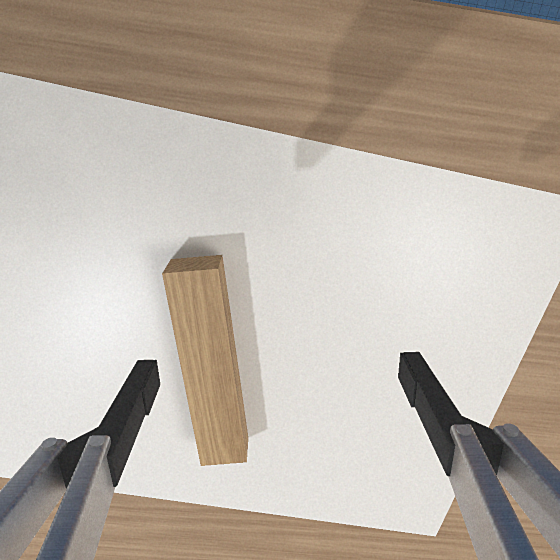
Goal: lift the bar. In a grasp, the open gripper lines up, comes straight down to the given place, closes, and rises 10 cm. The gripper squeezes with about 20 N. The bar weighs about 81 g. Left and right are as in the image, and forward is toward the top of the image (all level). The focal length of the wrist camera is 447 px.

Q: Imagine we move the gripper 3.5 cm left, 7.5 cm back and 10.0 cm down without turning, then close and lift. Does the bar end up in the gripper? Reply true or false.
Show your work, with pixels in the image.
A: Open fingertips: (153, 381) and (301, 377)
Their height above the table: 1.5 cm
Way in: clear.
The fingers overlap it by 1.1 cm from their tips.
Width at the pads: 3.4 cm
Once gripped, the pads press on it about 5° from head-on.
Weight: about 81 g
Center of mass: (210, 366), 1.0 cm horizontally from the middle of where it's gripped
The pads can hold that.
Answer: true
